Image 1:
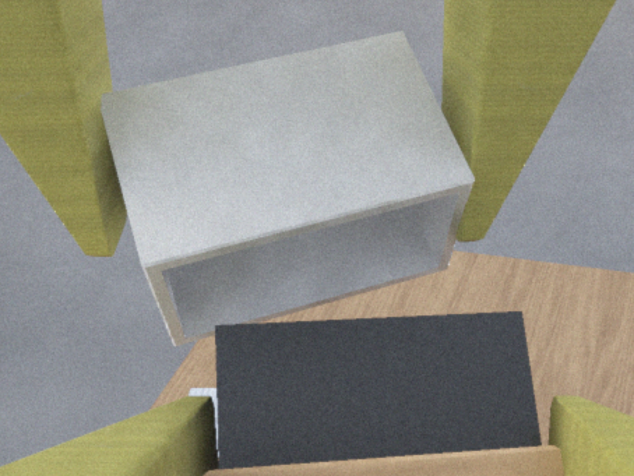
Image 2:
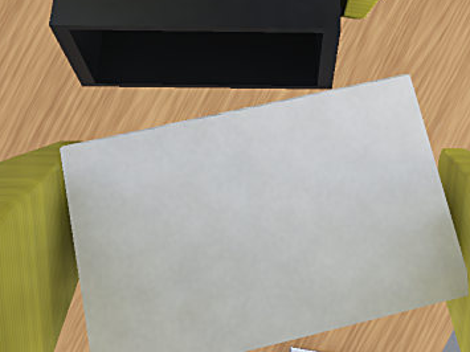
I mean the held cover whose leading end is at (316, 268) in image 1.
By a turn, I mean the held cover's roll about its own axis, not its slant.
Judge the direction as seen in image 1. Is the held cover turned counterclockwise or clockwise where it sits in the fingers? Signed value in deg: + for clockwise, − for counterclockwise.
-1
